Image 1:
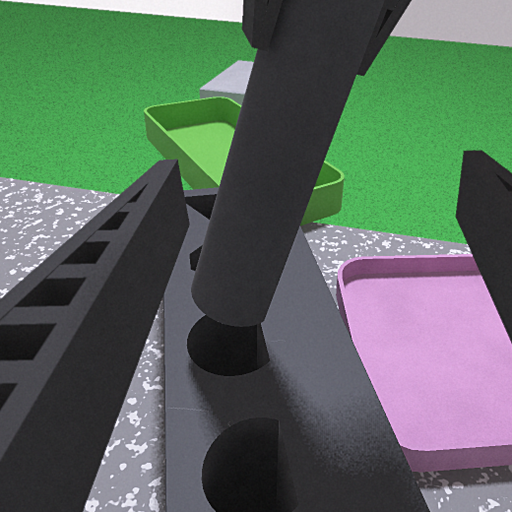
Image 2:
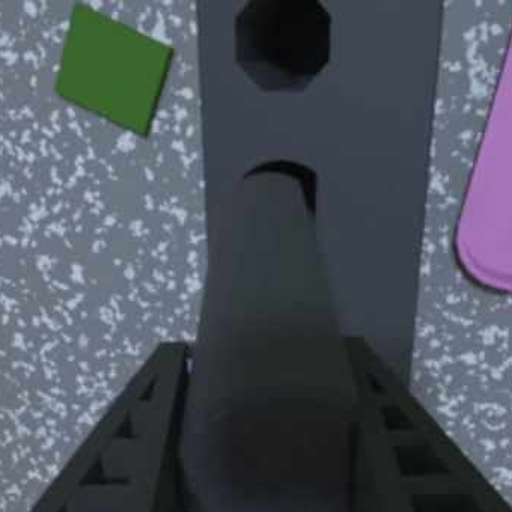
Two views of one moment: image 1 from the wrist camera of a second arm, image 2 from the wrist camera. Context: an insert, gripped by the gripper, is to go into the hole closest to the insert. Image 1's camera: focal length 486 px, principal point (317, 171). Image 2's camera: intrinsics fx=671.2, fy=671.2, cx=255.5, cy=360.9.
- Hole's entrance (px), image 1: (234, 337)
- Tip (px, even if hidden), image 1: (233, 296)
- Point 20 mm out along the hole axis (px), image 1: (233, 295)
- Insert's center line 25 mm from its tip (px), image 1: (251, 240)
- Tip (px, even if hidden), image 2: (268, 226)
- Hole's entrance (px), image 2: (281, 217)
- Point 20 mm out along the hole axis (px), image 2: (266, 232)
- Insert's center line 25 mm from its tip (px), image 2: (270, 255)
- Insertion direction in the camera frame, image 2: [0.25, -0.40, 0.88]
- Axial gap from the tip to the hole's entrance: 18.5 mm
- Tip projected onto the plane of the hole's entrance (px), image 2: (282, 212)
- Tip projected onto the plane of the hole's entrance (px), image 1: (234, 334)
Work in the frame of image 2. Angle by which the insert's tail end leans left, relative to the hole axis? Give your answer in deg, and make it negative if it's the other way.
-15
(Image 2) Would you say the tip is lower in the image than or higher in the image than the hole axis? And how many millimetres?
1.5 mm higher
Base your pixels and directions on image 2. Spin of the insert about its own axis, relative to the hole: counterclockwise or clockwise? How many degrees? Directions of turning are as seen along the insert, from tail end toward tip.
0 degrees
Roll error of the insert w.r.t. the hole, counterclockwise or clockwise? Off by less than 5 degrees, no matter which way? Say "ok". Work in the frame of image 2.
ok
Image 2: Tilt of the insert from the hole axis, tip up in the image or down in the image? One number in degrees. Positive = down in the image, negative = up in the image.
-3
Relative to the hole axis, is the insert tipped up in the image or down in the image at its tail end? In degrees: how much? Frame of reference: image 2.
3 degrees down
